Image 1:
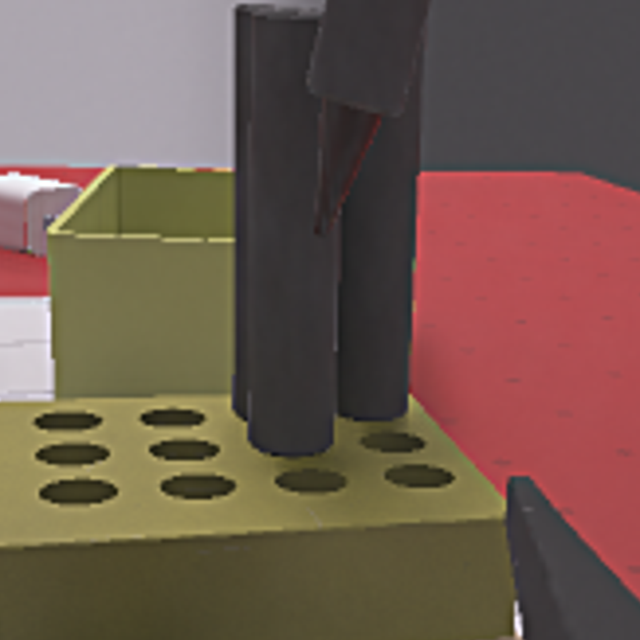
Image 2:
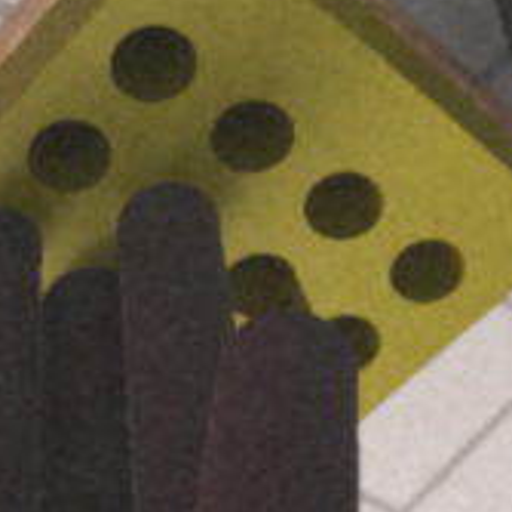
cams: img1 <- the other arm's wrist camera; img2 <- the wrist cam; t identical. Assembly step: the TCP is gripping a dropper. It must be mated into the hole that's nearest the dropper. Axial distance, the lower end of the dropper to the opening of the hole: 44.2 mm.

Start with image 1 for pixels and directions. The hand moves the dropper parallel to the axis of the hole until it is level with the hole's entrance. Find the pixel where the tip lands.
(314, 483)
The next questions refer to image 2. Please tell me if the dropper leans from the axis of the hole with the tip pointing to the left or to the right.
Right
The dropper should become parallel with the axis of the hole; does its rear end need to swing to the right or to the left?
Right
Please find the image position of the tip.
(293, 287)
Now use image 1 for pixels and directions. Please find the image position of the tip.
(320, 235)
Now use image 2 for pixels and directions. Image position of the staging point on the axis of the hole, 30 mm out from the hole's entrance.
(274, 238)
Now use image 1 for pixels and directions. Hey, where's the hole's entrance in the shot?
(311, 481)
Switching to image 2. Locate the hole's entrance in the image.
(252, 136)
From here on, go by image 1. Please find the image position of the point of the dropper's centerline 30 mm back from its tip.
(365, 54)
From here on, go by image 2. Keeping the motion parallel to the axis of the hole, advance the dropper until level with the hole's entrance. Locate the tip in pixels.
(258, 129)
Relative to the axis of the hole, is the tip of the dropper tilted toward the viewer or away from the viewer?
Away
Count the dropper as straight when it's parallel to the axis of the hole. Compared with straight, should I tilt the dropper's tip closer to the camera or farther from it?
Closer to the camera.
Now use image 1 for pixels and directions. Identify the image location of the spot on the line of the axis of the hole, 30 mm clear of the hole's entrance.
(315, 316)
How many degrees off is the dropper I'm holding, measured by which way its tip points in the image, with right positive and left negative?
-12.3°
